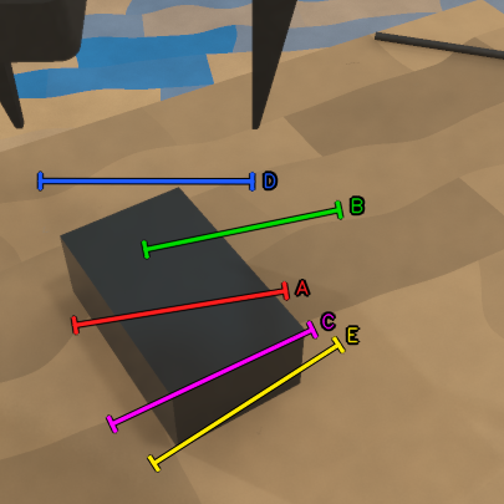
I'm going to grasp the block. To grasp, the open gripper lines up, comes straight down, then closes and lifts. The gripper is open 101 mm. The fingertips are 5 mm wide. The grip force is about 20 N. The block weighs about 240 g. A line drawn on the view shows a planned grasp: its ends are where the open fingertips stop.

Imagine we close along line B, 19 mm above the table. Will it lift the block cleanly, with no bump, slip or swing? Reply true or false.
false
